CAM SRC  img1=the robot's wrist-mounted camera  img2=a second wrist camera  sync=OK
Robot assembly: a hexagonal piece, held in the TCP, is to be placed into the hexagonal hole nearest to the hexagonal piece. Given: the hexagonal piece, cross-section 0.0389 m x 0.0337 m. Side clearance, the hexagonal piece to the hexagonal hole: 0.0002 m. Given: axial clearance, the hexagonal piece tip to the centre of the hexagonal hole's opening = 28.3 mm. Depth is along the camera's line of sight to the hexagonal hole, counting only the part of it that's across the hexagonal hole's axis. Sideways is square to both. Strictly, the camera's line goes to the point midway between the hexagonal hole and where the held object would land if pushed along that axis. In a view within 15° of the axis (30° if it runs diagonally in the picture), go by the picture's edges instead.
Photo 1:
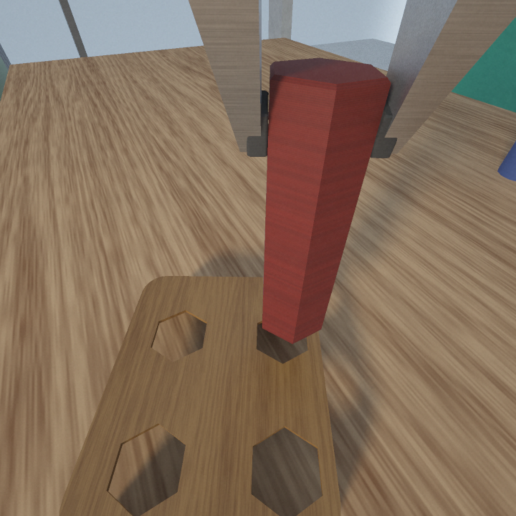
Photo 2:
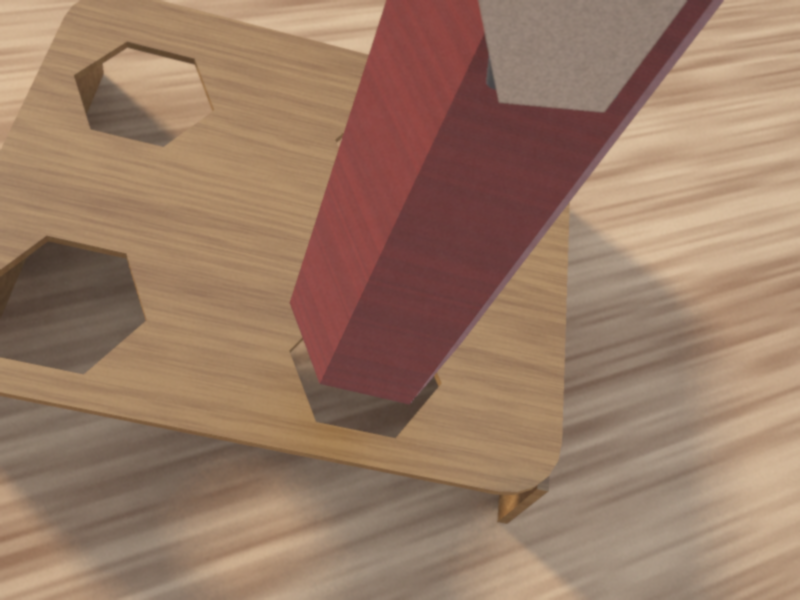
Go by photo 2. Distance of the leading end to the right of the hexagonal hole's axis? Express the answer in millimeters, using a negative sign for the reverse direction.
-2
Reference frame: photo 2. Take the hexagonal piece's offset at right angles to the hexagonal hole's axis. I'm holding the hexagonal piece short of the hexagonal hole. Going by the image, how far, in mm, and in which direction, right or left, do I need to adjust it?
2 mm, right
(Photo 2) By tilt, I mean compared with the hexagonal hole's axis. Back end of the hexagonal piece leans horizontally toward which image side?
Right
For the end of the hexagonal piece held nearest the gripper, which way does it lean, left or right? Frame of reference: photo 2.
right
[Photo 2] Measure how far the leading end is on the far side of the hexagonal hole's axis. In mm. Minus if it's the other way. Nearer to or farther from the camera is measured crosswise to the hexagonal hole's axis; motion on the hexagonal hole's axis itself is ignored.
-4
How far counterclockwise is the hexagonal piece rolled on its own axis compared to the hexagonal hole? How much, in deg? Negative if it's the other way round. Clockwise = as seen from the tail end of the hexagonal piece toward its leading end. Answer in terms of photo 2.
0
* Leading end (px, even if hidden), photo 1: (290, 316)
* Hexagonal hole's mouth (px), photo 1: (282, 335)
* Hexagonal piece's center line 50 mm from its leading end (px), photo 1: (299, 253)
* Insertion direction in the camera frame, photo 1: [0.00, 0.69, 0.73]
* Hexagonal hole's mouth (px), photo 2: (366, 367)
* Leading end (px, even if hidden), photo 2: (375, 326)
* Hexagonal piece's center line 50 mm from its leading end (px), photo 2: (442, 200)
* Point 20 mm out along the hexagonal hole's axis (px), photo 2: (382, 331)
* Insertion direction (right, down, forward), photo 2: [-0.22, 0.48, 0.85]
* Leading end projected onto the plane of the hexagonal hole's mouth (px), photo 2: (353, 377)
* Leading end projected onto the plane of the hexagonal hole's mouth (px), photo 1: (287, 339)
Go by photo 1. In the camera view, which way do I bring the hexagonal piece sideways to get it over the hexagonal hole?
To the left
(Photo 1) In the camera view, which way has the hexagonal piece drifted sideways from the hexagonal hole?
To the right
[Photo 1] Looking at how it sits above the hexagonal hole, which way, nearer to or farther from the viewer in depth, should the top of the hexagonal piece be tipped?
Toward the viewer
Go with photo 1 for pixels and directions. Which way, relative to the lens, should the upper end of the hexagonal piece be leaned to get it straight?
Toward the lens
